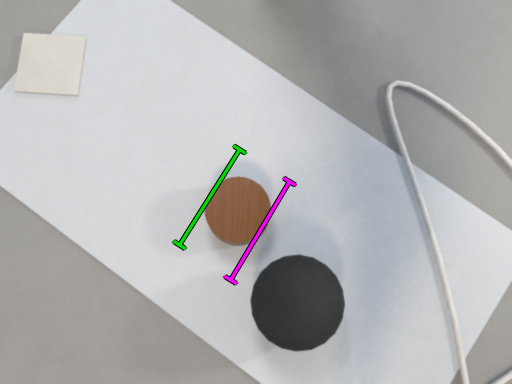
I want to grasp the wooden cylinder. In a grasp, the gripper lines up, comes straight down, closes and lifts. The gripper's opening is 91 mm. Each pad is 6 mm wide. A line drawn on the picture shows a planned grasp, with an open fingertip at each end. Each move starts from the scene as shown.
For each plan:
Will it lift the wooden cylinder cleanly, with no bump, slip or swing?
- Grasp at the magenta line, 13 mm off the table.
No
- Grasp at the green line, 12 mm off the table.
No
